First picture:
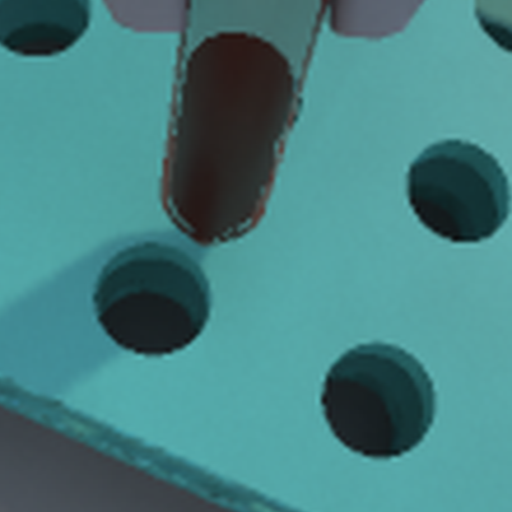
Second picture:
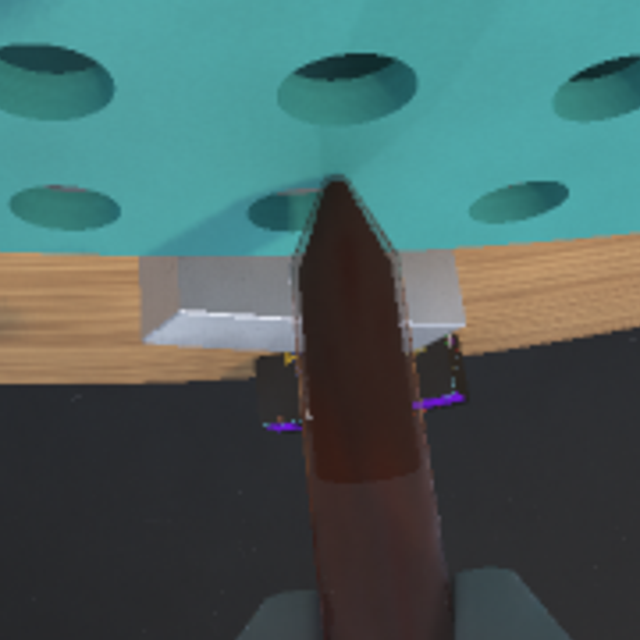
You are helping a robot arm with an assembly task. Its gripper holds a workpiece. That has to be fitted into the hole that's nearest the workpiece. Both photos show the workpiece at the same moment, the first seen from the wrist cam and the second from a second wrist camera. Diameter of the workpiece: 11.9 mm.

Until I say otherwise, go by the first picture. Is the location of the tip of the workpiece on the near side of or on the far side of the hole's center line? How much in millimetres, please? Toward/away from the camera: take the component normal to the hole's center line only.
9 mm to the far side
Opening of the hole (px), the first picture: (152, 298)
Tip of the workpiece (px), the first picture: (204, 235)
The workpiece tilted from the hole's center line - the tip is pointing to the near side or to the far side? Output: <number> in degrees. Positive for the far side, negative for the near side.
-6
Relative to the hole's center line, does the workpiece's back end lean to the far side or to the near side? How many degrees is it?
6 degrees to the far side
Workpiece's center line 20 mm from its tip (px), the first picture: (223, 150)
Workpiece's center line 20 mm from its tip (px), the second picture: (353, 344)
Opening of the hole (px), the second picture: (302, 211)
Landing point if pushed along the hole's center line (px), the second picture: (335, 178)
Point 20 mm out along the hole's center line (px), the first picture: (162, 242)
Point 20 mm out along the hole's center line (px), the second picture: (319, 369)
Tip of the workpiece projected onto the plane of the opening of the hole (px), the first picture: (204, 236)
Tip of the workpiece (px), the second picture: (335, 180)
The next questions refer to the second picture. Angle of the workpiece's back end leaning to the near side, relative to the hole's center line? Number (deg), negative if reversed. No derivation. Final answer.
6
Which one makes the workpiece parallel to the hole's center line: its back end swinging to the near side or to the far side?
Far side
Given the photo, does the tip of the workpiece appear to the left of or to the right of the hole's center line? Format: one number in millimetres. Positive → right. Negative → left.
4
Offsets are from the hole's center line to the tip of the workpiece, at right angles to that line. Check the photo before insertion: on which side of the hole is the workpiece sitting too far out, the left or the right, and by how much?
The right, 4 mm
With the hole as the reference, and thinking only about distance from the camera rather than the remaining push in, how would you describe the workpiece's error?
Closer to the camera than the target
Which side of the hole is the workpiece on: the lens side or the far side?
the lens side
